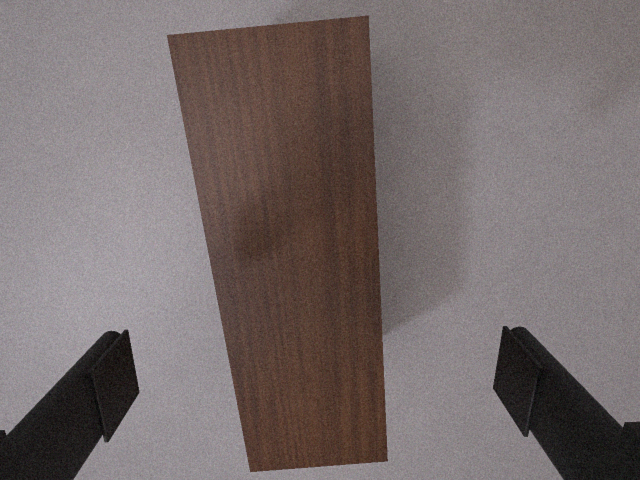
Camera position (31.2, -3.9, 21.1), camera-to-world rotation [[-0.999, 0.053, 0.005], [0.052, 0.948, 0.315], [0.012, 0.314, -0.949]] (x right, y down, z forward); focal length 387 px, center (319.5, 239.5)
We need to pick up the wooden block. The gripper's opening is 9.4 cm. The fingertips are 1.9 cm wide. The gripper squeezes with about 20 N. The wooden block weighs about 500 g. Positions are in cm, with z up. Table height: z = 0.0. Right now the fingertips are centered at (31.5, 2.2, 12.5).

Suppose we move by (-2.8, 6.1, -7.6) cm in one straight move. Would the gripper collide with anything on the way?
Yes

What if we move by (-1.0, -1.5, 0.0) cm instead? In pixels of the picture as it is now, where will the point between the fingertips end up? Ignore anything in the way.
(352, 306)

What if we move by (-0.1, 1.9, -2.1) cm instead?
(323, 371)
